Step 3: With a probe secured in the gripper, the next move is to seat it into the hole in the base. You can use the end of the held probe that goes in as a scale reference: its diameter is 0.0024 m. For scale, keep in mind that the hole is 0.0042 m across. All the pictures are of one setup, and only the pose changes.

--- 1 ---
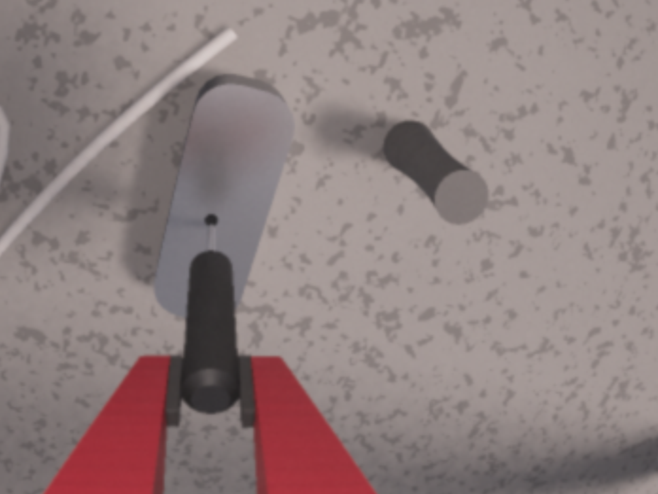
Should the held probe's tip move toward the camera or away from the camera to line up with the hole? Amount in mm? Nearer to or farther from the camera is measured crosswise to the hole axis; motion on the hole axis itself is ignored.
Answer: toward, 1.3 mm
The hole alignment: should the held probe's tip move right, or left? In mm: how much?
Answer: left, 0.1 mm
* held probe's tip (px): [211, 224]
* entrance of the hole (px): [211, 220]

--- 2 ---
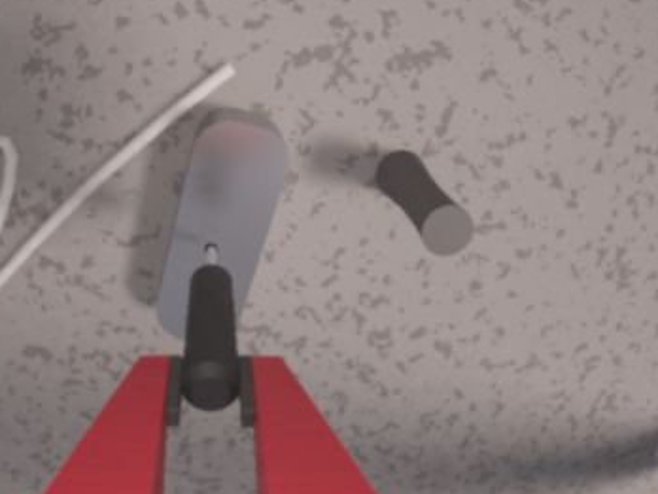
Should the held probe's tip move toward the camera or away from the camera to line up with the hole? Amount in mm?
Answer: away, 2.8 mm
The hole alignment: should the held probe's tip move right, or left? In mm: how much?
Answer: left, 0.3 mm
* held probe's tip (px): [211, 246]
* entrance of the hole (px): [210, 249]

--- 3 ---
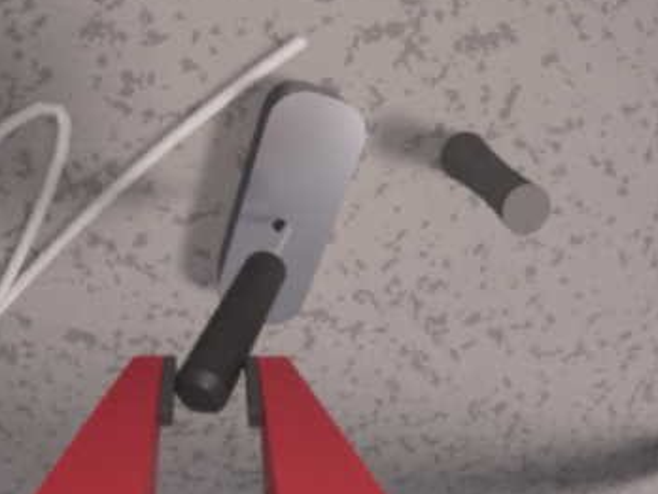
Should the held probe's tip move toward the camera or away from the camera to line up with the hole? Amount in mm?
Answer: away, 0.9 mm
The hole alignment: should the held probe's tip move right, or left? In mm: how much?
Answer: left, 2.9 mm
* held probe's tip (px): [289, 225]
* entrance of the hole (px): [279, 225]

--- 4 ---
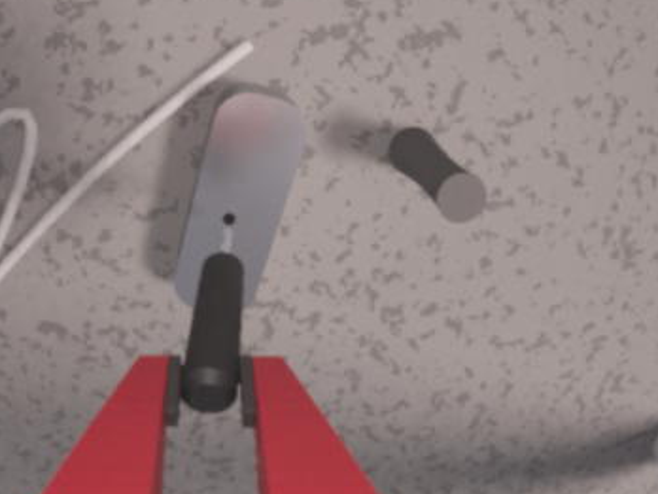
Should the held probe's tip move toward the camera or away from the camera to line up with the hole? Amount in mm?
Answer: away, 2.1 mm
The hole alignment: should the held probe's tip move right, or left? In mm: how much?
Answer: right, 0.5 mm
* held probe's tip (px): [228, 227]
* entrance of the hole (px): [229, 219]
